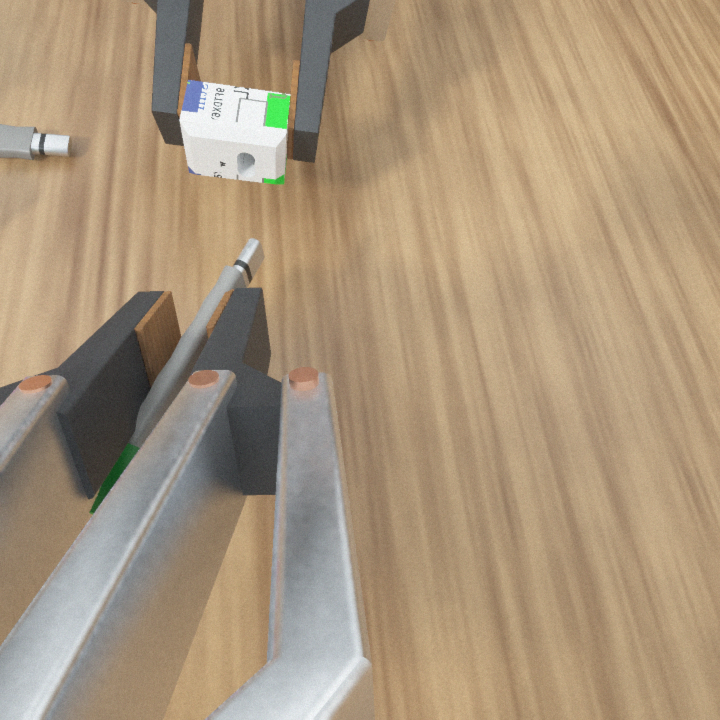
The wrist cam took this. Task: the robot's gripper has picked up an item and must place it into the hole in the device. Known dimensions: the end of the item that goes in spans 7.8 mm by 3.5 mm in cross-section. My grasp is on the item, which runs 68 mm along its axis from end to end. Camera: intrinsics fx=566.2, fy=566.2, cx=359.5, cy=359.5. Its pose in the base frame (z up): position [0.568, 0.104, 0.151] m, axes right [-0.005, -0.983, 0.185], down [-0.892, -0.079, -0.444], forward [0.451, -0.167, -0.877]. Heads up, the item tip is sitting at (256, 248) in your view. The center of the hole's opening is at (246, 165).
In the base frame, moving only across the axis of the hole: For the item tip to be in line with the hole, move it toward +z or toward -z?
-z

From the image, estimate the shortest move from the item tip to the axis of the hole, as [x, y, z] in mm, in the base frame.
[0.2, 5.3, -1.4]

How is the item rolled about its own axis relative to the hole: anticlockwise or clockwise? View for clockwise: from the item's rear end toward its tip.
anticlockwise

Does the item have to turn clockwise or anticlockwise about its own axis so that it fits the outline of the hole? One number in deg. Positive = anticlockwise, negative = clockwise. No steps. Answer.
-8.8

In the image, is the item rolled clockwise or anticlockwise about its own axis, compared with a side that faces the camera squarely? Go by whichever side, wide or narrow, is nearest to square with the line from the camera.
anticlockwise

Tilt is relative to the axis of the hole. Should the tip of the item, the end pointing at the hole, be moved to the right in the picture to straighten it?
No

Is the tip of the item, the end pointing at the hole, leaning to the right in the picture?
Yes

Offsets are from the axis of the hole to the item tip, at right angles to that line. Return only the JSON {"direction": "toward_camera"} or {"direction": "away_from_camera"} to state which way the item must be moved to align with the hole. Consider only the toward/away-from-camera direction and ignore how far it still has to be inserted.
{"direction": "away_from_camera"}

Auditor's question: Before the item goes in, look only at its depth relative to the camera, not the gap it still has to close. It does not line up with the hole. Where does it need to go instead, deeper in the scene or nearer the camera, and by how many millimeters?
Deeper in the scene, 1.8 mm

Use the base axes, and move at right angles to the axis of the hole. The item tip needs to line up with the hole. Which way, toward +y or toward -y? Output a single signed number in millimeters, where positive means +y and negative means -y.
5.3
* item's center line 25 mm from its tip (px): (207, 332)
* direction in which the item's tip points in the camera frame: [0.36, -0.83, 0.43]
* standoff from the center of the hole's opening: 26.1 mm
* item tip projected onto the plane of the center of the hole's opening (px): (267, 164)
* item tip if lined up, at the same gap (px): (234, 249)
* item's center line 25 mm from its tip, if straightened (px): (245, 342)
